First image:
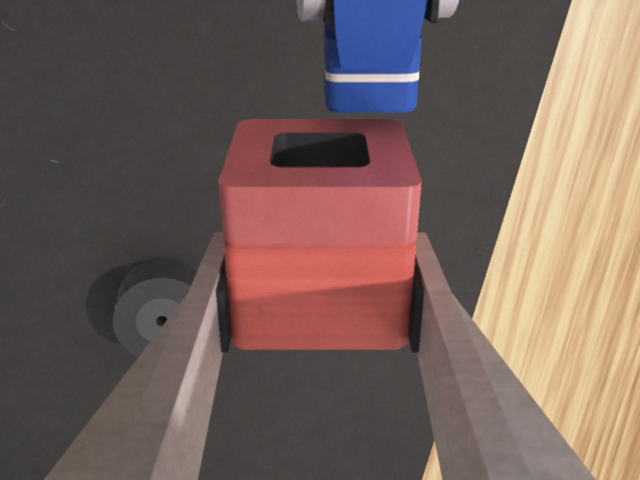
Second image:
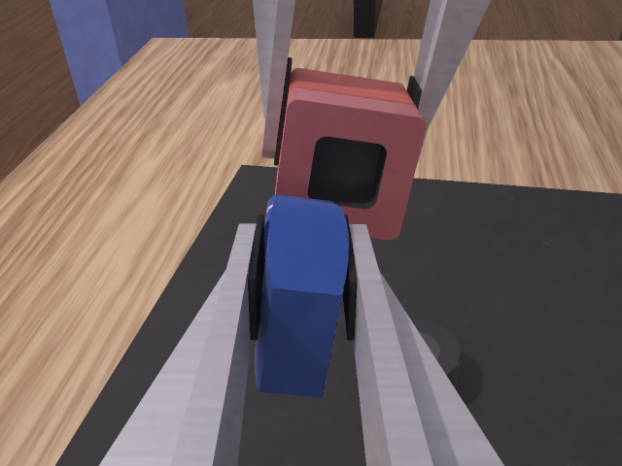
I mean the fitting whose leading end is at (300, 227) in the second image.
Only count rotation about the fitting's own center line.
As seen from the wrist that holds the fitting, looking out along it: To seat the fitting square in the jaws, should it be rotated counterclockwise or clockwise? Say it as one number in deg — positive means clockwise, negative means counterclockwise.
-7
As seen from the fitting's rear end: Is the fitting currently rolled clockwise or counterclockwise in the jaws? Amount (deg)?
7° clockwise
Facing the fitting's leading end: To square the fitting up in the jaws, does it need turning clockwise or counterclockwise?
clockwise
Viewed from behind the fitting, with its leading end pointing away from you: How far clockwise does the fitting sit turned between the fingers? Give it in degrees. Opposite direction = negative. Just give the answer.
+7
